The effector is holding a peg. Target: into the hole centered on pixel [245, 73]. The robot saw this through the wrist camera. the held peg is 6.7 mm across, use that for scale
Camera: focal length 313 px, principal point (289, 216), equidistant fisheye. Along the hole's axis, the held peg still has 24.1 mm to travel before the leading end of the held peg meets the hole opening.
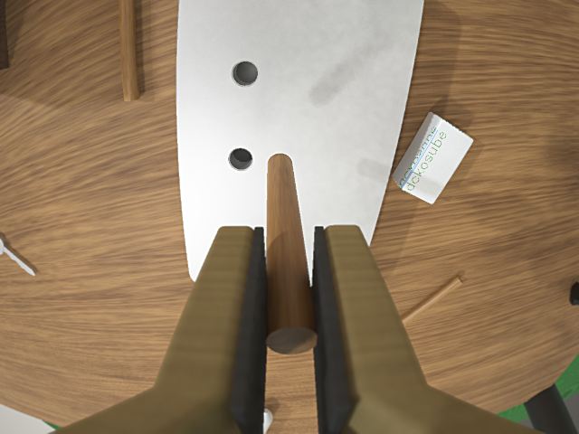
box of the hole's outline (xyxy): [232, 61, 257, 85]
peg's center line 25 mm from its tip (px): (283, 218)
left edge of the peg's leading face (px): (267, 165)
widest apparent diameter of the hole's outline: 25 px
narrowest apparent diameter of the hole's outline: 24 px
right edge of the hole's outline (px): (257, 73)
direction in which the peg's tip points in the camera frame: [-0.05, -0.56, 0.83]
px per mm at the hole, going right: 3.2
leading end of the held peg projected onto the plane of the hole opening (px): (281, 137)
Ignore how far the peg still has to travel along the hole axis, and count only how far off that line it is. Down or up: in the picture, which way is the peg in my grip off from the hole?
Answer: down
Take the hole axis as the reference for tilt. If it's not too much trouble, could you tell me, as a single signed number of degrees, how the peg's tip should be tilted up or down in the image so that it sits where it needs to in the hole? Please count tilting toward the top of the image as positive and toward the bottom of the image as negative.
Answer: -1.9°
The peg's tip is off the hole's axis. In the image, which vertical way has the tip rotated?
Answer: Up
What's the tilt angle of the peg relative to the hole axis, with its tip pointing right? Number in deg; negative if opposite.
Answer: -2.8
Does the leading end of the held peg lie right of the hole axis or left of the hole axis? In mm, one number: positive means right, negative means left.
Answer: 11
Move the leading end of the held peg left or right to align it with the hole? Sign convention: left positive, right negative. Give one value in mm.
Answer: 11
